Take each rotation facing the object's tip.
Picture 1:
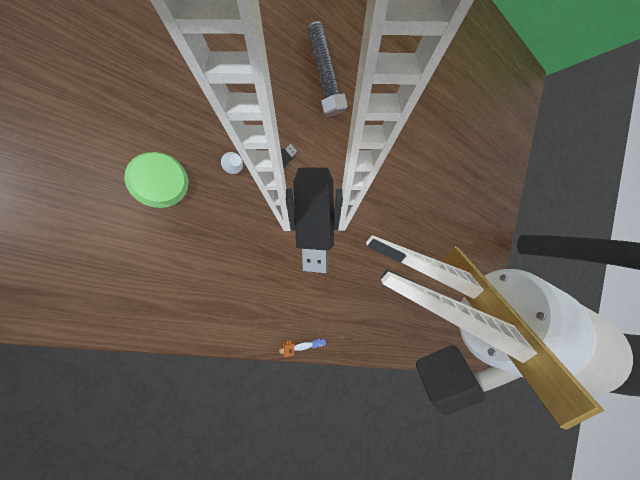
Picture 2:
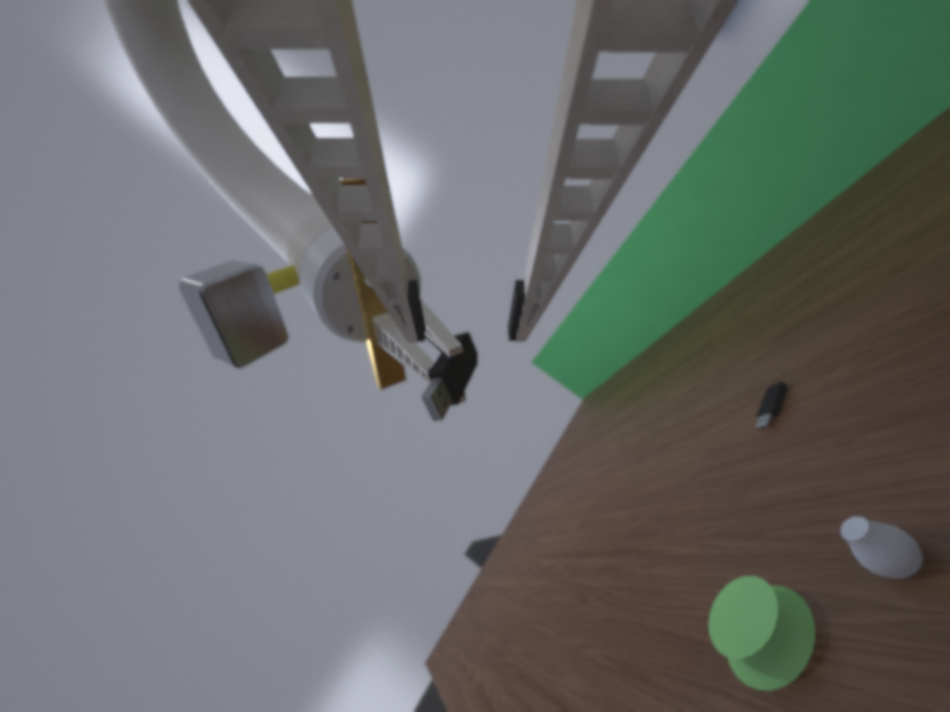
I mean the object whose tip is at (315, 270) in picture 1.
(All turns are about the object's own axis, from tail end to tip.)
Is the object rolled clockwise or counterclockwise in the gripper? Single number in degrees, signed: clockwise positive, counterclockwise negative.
-18
